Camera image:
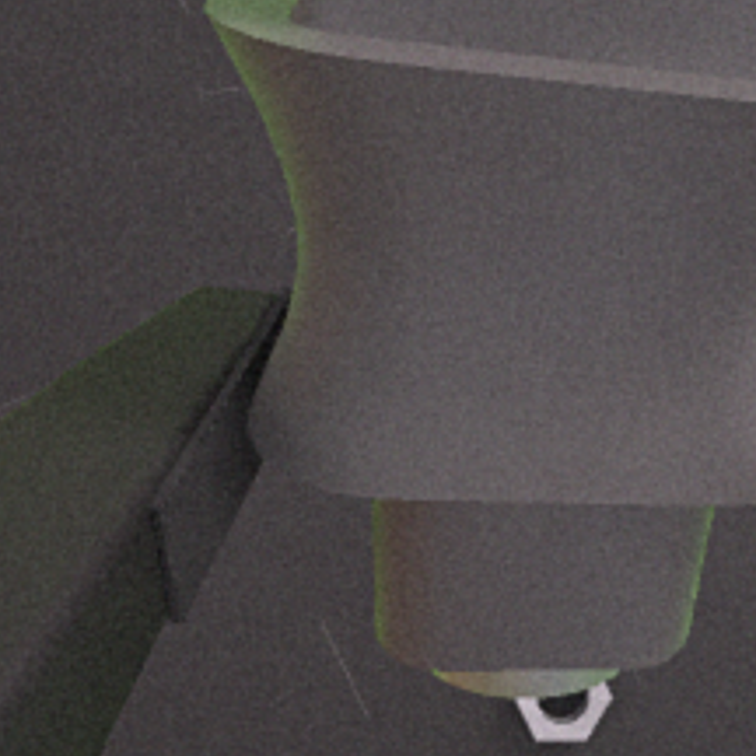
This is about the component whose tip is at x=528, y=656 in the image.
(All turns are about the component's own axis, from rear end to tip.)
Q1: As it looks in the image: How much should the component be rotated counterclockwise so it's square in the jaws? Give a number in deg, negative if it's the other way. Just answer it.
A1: -4.9
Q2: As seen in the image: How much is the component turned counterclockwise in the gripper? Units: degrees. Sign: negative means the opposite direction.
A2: 4.9
